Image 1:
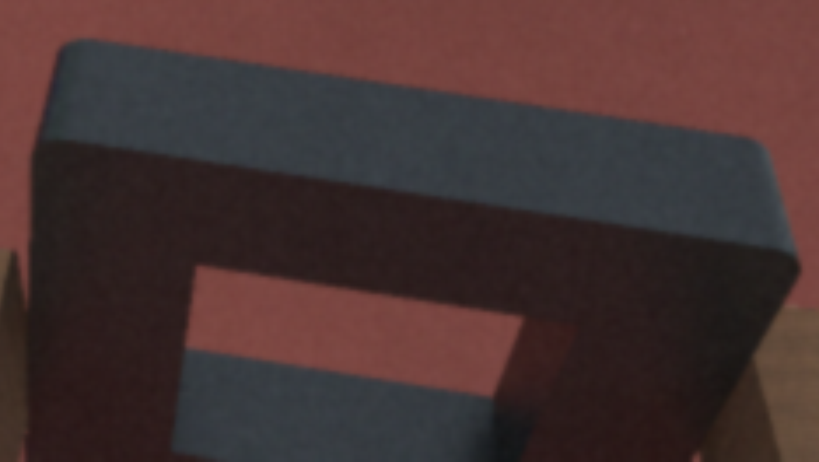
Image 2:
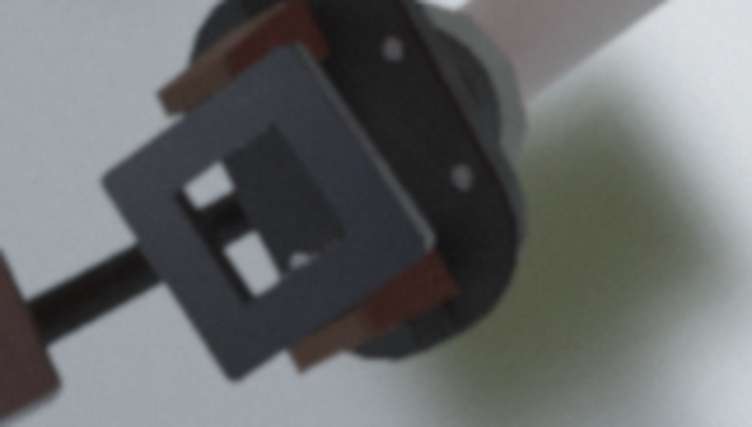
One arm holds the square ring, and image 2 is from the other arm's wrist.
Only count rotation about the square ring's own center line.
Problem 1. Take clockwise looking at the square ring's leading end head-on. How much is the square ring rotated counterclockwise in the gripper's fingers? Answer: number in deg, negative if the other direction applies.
+6

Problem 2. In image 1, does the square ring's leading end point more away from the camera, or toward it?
Away
